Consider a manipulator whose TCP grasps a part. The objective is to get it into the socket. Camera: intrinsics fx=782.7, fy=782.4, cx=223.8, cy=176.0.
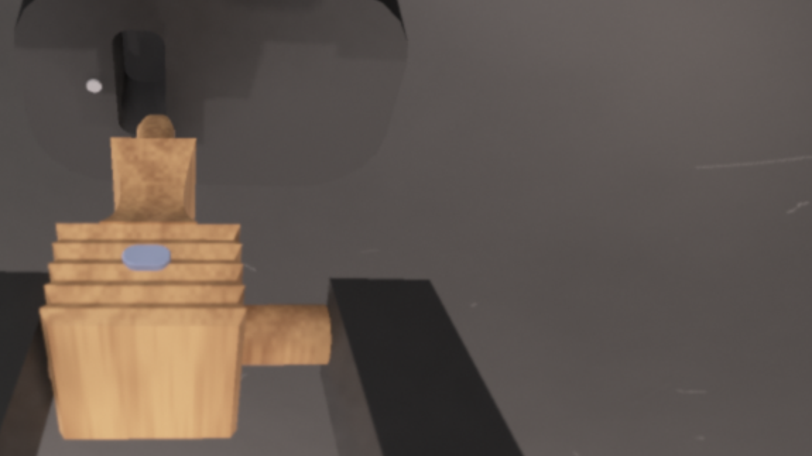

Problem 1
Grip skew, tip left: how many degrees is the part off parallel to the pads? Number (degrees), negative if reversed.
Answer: 1.3
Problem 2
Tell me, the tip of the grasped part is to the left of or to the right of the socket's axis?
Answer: right
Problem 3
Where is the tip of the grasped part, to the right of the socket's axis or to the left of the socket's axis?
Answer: right
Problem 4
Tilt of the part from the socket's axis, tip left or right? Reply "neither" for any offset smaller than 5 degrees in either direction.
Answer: neither
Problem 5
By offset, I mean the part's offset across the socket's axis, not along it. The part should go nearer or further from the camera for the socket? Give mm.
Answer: Nearer, 9.3 mm.
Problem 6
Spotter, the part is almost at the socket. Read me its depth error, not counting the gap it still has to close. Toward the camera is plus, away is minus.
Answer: -9.3 mm
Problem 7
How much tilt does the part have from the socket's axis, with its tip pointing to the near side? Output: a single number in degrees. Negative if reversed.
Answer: -10.2
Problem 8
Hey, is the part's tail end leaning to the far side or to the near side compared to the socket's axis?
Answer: near side
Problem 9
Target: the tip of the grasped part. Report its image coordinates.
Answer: [157, 151]
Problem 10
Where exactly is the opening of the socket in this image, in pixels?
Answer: [140, 86]
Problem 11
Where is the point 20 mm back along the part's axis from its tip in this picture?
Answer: [152, 251]
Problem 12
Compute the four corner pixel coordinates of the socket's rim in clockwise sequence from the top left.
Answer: [110, 29], [164, 31], [166, 135], [119, 134]
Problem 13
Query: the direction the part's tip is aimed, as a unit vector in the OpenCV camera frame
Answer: [-0.04, -0.63, 0.77]
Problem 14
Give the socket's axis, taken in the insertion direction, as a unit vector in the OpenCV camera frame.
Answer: [0.00, -0.76, 0.65]
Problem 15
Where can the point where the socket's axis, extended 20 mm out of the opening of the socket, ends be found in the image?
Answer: [129, 202]
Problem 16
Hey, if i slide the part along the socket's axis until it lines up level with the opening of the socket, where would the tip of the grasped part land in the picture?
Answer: [158, 135]
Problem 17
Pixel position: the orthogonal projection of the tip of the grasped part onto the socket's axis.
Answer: [139, 101]
